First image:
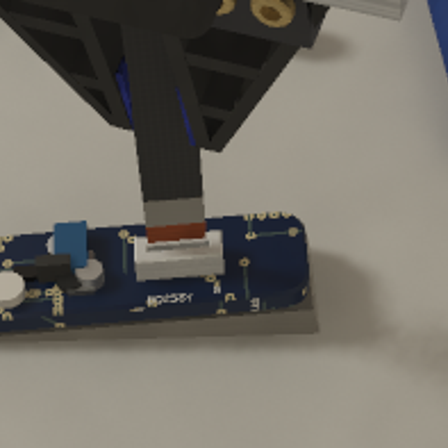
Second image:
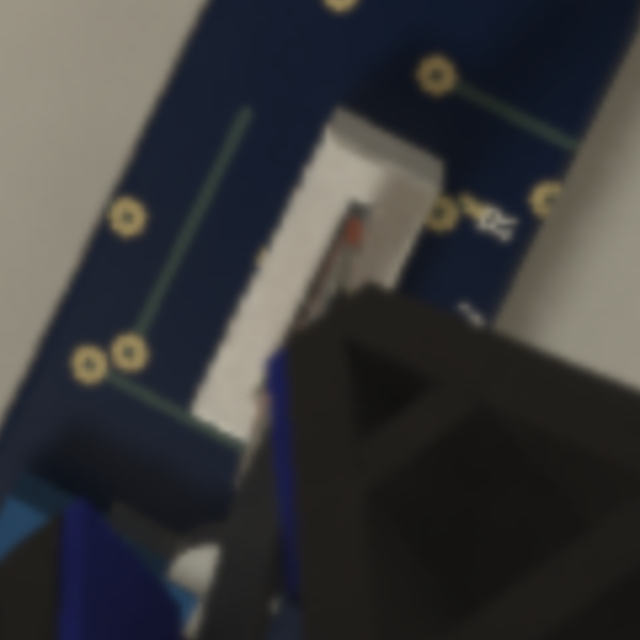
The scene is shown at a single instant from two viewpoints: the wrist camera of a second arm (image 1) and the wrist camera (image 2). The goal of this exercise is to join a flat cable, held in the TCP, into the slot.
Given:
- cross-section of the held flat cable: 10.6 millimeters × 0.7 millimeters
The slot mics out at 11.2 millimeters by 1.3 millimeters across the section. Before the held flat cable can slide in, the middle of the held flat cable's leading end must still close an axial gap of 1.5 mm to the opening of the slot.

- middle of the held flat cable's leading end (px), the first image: (177,239)
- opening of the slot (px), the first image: (178,245)
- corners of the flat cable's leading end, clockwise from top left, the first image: (147,240), (206,235), (206,237), (147,243)
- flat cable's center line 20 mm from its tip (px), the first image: (168,154)
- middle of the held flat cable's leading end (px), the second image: (310,314)
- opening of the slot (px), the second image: (314,303)
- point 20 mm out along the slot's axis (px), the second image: (275,458)
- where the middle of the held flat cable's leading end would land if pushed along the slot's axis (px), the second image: (312,304)
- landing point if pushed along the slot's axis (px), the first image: (177,245)
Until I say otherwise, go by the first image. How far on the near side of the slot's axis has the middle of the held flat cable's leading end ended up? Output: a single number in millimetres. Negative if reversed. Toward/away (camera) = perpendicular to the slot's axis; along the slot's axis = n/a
0
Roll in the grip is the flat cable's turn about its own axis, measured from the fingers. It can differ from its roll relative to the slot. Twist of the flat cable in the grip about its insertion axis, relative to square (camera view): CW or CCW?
CCW
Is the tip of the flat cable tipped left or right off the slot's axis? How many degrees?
0.4 degrees right
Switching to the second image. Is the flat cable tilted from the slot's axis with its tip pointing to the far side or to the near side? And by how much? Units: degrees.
0.4 degrees to the near side
